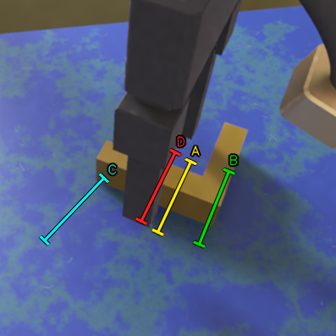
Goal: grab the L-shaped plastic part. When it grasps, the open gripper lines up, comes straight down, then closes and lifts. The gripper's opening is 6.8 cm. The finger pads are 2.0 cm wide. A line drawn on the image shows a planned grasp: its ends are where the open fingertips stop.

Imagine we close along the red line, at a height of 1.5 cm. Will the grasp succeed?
Yes.
